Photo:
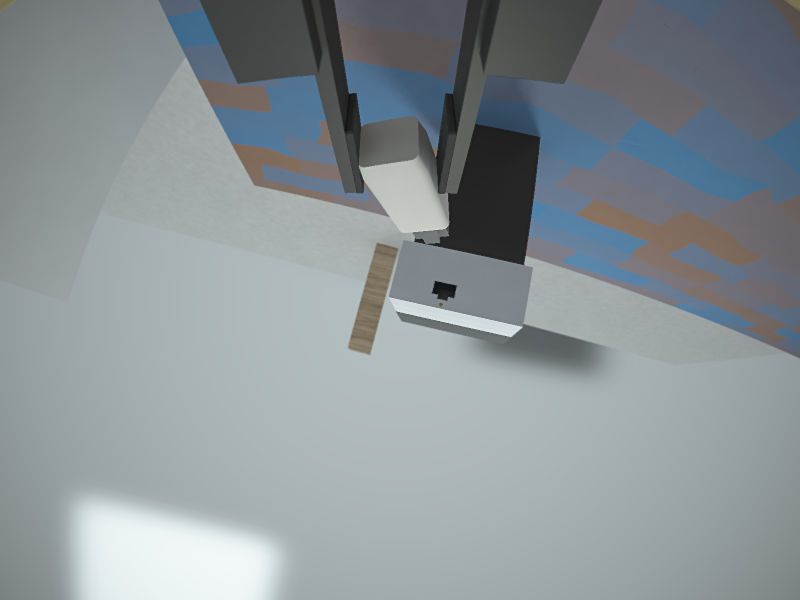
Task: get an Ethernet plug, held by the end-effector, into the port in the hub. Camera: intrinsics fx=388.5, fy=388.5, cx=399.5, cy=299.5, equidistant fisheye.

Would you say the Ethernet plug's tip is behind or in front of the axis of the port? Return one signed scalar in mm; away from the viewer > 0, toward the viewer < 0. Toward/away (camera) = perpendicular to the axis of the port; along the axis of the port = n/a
1

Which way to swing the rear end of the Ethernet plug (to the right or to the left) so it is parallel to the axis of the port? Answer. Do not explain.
right

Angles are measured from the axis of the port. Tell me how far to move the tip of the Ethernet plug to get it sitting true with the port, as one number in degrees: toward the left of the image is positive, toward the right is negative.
9°

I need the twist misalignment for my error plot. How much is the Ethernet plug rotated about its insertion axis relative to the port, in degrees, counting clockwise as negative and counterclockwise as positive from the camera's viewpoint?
14°

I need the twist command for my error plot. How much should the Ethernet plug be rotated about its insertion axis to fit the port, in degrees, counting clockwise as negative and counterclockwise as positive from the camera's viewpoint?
-14°

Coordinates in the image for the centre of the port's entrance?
(444, 289)

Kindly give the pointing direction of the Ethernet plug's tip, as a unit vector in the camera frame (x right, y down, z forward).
[0.26, 0.21, 0.94]

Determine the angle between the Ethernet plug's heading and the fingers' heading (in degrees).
15

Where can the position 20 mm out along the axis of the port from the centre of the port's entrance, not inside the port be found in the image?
(444, 278)

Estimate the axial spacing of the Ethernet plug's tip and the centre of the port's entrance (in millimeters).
78

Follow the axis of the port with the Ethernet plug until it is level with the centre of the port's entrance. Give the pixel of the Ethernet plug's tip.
(436, 288)

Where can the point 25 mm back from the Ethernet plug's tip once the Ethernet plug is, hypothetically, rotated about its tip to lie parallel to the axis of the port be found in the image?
(429, 194)
